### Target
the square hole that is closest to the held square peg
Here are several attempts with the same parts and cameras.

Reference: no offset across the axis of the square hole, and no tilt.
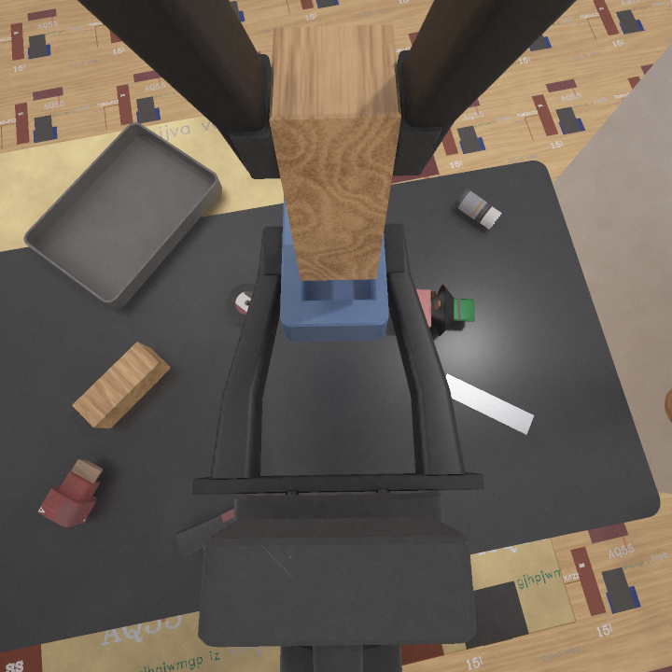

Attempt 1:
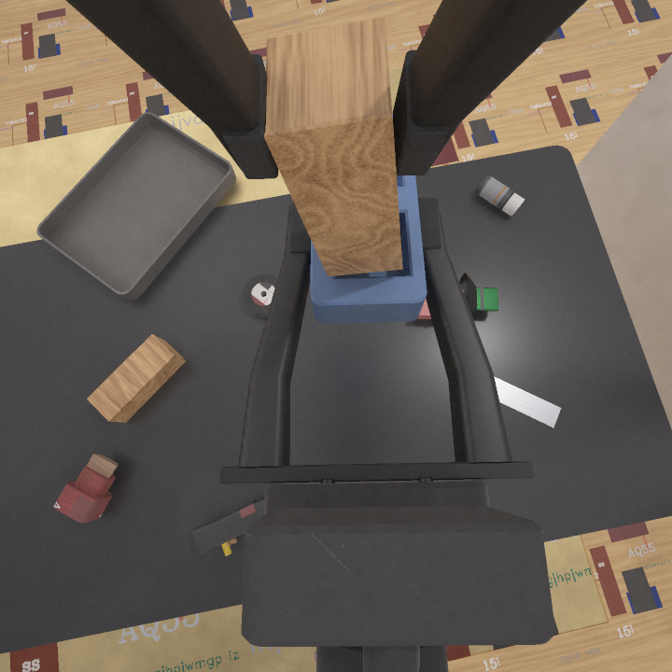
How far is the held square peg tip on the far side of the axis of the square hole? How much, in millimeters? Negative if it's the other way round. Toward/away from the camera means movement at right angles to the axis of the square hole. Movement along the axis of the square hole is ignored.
-1.0
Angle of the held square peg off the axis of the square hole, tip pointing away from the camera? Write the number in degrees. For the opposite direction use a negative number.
4
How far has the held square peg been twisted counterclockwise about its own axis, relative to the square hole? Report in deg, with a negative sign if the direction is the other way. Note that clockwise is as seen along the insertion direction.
0
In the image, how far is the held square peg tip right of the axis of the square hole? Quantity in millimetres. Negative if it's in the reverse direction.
-3.2
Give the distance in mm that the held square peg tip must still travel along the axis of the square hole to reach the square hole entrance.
3.3 mm

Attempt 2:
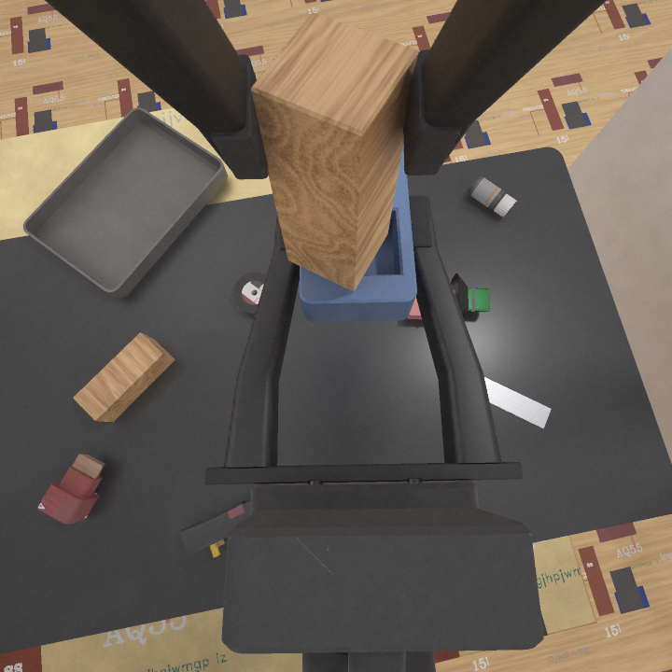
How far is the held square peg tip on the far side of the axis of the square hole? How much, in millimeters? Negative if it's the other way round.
-3.7
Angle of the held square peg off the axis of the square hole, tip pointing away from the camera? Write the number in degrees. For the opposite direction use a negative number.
0
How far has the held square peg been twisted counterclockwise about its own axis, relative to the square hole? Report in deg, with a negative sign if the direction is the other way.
-29
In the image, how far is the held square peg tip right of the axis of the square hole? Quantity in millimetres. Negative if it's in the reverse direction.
-9.2
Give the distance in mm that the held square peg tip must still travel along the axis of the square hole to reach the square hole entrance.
0.1 mm

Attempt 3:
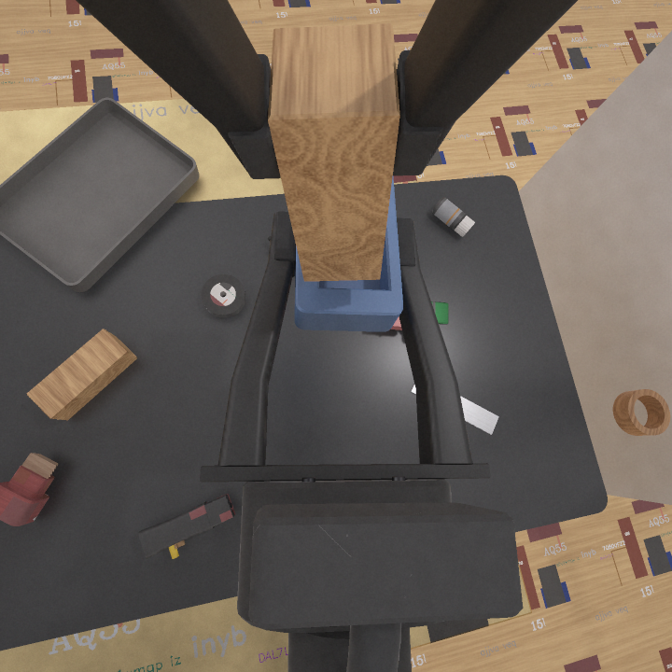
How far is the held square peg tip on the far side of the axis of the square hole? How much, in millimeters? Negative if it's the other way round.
-6.5
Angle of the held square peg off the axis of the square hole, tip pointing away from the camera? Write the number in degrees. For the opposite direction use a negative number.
2
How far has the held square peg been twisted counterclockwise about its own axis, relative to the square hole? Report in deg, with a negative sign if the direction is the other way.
0
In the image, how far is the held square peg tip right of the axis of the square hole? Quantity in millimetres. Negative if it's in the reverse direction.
-5.8
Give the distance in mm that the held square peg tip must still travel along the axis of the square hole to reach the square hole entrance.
14.0 mm

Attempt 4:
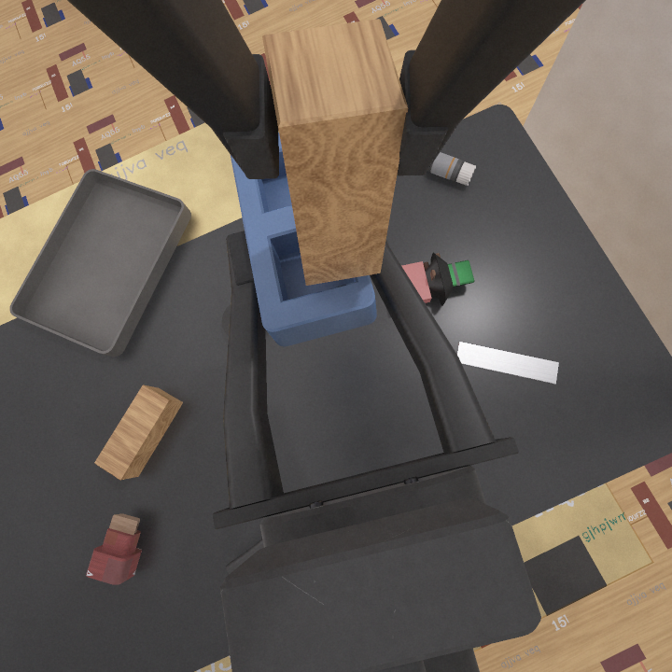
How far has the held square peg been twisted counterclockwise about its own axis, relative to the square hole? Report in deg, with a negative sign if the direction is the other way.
-3
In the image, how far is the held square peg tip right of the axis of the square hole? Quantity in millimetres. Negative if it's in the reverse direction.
11.2
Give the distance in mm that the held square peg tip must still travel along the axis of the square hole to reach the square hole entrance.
2.6 mm

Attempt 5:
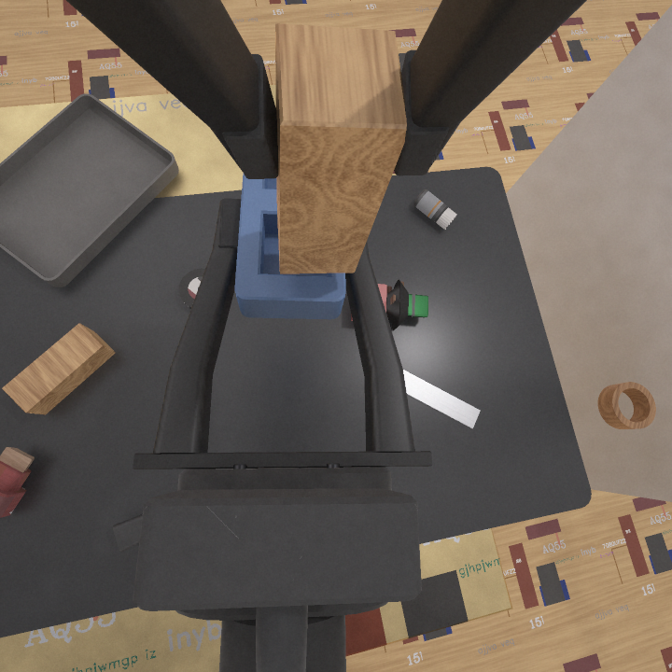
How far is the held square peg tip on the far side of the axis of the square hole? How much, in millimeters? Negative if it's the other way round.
-5.6
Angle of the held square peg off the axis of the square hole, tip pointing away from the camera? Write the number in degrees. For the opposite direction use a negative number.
4
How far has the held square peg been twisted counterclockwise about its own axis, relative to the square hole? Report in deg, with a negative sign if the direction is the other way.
4
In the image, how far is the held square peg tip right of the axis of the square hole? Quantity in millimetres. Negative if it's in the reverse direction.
7.6
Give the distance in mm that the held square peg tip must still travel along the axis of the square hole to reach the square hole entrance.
11.6 mm
